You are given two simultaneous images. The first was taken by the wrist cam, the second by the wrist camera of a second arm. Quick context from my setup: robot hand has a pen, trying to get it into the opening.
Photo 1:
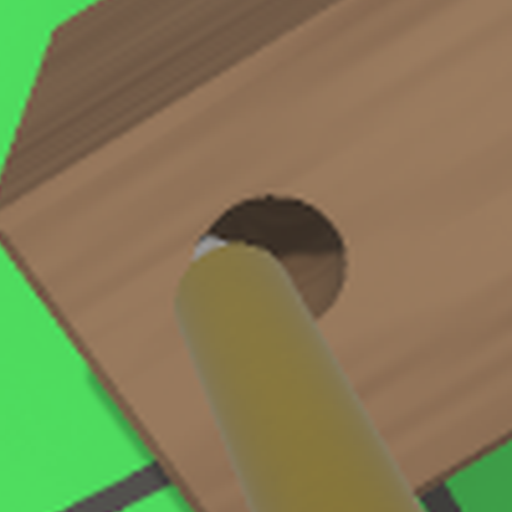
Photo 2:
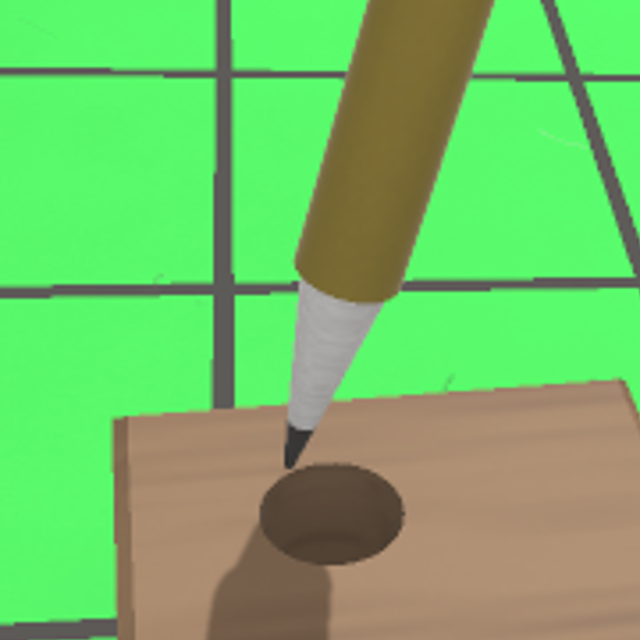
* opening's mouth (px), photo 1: (272, 265)
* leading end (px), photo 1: (204, 240)
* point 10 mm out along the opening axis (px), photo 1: (265, 328)
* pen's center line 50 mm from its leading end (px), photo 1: (313, 467)
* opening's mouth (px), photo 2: (332, 512)
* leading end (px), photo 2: (288, 466)
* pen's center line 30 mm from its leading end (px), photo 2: (401, 97)
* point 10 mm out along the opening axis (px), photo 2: (335, 404)
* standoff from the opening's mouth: 0.7 mm
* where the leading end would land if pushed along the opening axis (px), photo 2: (288, 473)
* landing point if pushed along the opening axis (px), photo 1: (205, 235)
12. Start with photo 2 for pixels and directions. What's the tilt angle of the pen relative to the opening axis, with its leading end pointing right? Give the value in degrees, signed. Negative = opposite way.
-13
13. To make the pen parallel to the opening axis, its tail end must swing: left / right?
left
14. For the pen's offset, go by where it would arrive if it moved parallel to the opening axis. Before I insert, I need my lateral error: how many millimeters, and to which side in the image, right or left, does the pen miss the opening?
3.1 mm, left
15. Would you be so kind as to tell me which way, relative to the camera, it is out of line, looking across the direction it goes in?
Away from the camera
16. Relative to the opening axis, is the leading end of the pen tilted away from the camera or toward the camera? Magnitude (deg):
toward, 4°
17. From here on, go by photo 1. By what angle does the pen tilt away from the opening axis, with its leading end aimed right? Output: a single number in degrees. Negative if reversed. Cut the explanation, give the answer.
-9
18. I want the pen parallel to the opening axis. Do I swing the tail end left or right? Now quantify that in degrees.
left, 9°
